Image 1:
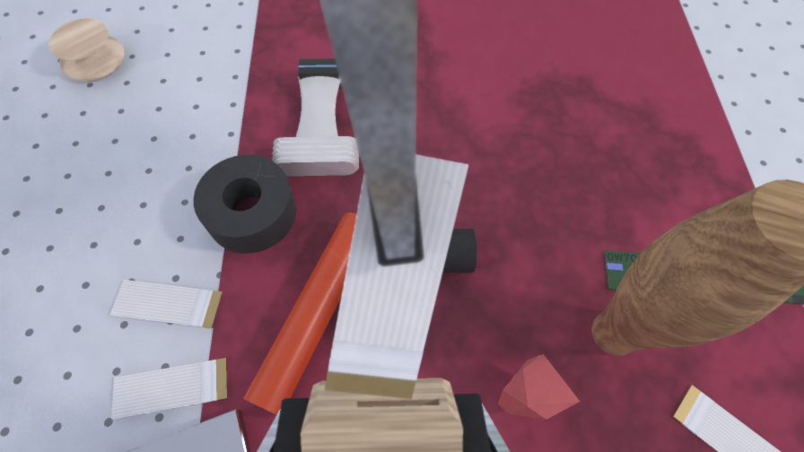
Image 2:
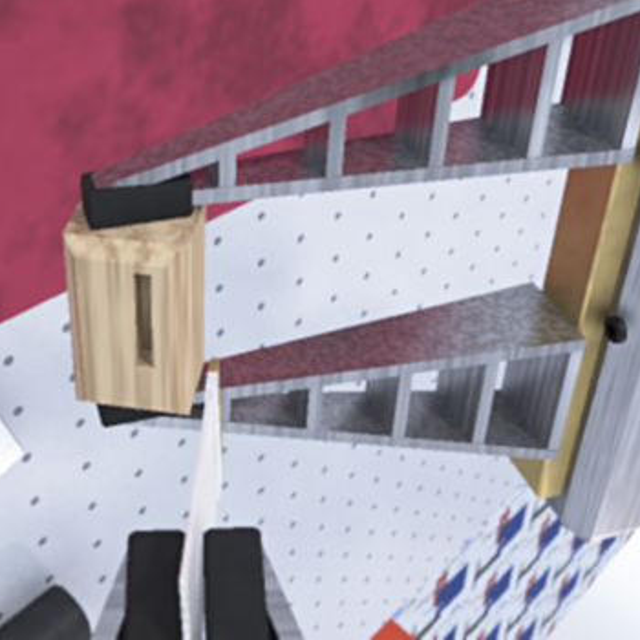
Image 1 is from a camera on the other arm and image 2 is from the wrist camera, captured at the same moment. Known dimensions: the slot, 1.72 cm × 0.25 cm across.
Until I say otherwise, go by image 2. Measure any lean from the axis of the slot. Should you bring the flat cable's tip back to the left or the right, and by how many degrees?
The right, 3°
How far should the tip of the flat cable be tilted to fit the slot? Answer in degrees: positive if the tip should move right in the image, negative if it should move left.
+3°
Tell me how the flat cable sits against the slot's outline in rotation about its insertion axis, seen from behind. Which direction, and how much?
Counterclockwise, 5 degrees
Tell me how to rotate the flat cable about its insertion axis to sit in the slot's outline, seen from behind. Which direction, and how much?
Clockwise, 5 degrees
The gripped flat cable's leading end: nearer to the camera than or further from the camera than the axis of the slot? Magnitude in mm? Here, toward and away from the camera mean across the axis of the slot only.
3 mm further
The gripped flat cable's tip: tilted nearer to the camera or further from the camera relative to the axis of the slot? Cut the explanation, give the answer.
Further
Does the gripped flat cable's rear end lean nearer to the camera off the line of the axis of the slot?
Yes
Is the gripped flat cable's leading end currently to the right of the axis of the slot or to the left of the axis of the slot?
Right
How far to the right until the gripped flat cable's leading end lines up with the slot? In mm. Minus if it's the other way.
-14
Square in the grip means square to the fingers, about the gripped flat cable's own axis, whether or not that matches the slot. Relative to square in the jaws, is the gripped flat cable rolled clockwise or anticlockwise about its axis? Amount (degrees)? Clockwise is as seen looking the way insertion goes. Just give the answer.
2° anticlockwise
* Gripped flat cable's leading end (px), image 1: (368, 392)
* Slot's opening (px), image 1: (397, 402)
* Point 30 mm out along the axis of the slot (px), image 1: (397, 264)
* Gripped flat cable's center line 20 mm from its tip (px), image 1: (390, 292)
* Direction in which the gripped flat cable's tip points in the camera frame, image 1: [-0.20, 0.94, 0.28]
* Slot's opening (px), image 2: (143, 322)
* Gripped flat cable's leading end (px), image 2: (216, 408)
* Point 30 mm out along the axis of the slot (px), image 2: (85, 475)
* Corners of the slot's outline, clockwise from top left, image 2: (133, 274), (150, 276), (152, 368), (136, 366)
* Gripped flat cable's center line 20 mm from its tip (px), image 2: (205, 496)
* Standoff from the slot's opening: 10 mm
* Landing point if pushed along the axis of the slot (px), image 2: (228, 363)
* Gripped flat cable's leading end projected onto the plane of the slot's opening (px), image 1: (369, 440)
